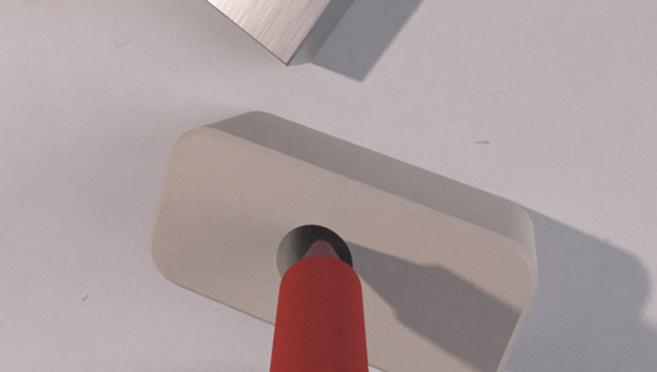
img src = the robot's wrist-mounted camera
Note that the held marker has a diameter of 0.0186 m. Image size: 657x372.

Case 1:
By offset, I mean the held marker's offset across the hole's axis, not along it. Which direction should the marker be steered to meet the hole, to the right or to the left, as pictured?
It should be steered to the left.
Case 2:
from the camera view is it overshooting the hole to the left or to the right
to the right
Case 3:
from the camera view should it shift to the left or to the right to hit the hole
to the left
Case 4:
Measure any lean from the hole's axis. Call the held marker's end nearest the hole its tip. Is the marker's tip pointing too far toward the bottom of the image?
No
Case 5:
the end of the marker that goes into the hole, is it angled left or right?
left
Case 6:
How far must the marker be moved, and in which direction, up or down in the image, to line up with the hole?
7.3 mm down
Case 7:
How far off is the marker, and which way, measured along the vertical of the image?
7.3 mm toward the top
